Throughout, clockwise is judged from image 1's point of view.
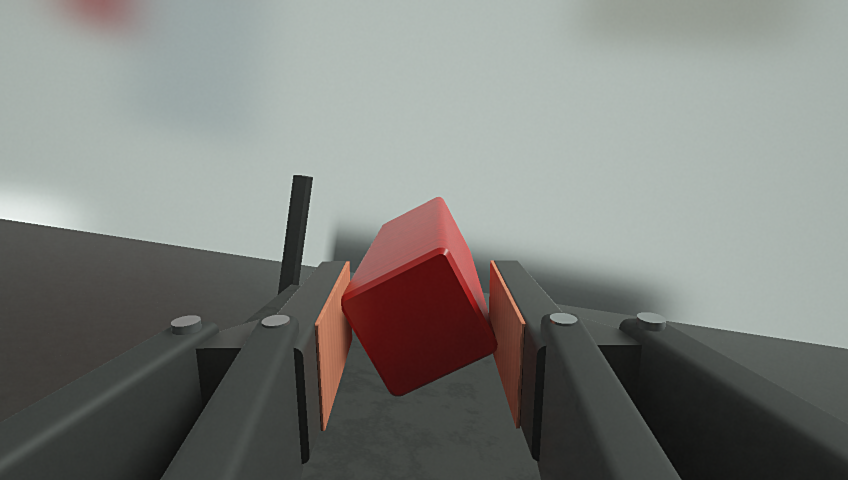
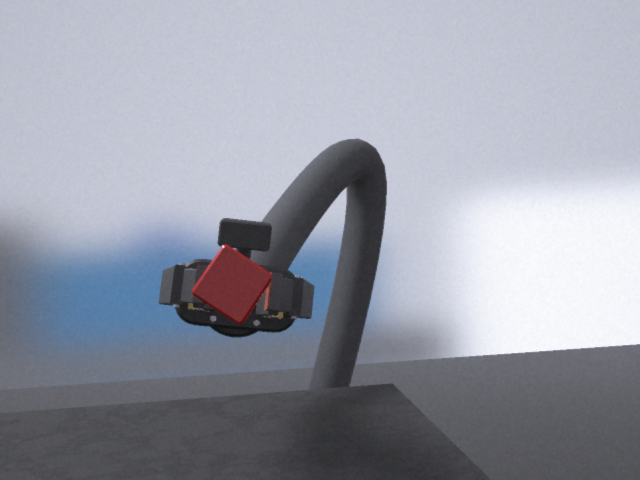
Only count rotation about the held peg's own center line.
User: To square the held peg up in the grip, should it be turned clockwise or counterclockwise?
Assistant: Clockwise
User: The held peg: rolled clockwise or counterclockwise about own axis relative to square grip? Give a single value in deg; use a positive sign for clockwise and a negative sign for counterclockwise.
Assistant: -27
